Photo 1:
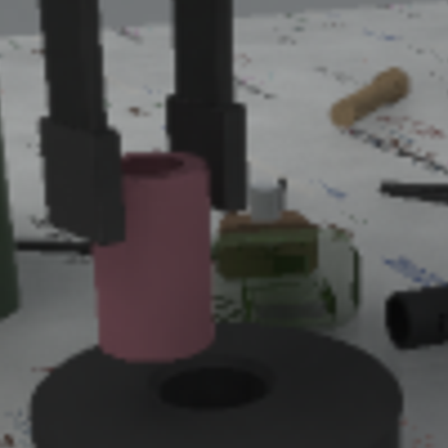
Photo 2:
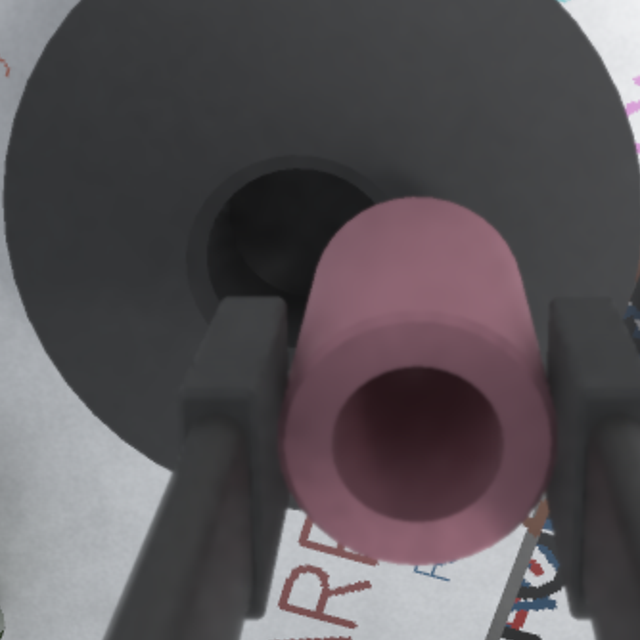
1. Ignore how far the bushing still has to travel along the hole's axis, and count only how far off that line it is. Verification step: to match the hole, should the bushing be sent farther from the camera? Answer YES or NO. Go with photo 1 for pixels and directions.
YES
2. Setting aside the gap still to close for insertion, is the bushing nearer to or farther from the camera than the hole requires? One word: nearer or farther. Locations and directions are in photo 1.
nearer
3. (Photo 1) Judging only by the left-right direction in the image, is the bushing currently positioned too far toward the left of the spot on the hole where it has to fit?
Yes
